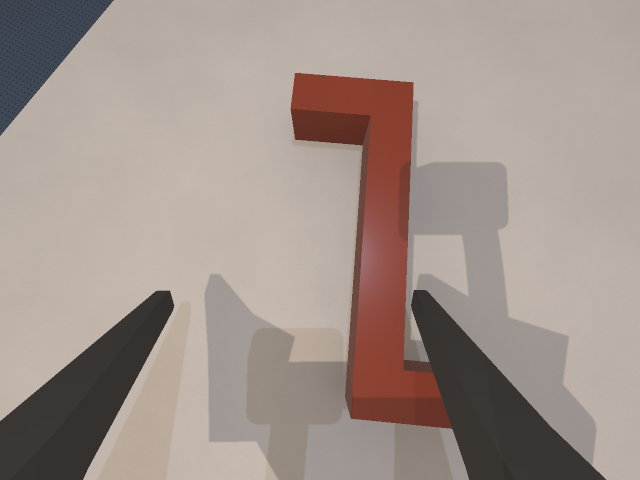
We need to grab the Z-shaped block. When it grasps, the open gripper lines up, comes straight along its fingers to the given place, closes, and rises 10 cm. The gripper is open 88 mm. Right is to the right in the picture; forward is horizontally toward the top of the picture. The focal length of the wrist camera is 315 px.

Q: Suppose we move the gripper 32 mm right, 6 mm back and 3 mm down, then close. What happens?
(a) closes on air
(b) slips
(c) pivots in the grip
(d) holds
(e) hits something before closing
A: d

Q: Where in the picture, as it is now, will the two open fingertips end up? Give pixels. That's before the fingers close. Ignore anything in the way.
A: [260, 314] and [496, 313]

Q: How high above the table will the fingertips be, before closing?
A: 19 mm
